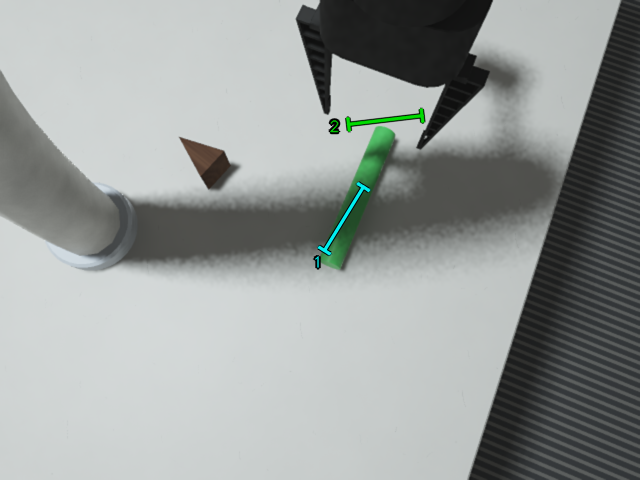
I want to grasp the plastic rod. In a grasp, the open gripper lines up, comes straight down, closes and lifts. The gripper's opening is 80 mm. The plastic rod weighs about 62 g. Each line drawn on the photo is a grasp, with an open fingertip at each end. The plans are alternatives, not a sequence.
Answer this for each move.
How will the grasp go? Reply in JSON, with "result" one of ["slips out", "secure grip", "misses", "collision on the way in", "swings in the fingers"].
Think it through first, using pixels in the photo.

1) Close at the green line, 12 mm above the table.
Open fingertips: [348, 124] and [422, 115]
Way in: clear.
Between the pads: nothing. They close 6 mm to the side of it.
Answer: {"result": "misses"}

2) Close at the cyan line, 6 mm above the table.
Open fingertips: [324, 250] and [363, 186]
Way in: a finger hits the plastic rod at [364, 180].
Answer: {"result": "collision on the way in"}
